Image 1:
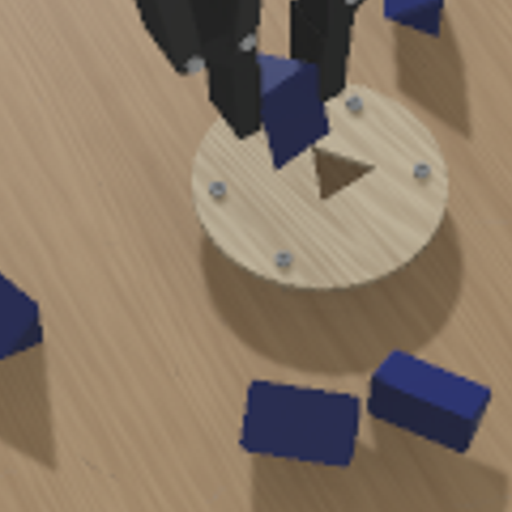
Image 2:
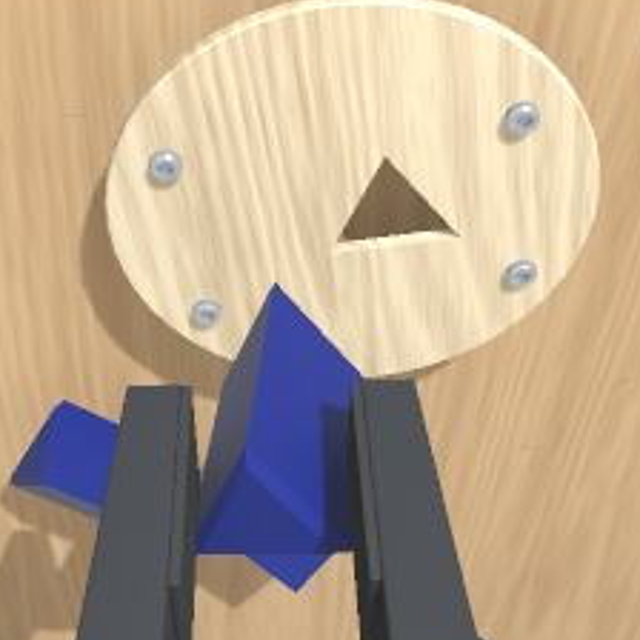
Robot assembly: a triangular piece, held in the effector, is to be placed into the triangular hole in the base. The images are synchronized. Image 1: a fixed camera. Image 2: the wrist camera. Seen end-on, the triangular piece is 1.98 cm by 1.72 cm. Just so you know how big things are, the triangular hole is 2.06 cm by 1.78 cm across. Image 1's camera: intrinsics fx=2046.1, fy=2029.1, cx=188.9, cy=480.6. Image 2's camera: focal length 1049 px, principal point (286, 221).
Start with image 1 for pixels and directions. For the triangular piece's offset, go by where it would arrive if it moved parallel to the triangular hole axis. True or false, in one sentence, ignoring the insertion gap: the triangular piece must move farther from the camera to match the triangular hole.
True, it must move farther from the camera.

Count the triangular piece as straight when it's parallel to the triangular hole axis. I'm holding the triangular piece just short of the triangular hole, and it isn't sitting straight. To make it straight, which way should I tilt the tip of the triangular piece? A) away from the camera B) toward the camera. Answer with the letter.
A

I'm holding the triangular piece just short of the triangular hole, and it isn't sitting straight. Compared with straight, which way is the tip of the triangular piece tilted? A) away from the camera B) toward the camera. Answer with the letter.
B

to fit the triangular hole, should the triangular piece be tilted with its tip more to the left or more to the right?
left

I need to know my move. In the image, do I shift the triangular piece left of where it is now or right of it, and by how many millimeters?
Right of it, 14 mm

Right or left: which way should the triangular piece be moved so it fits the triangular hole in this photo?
right
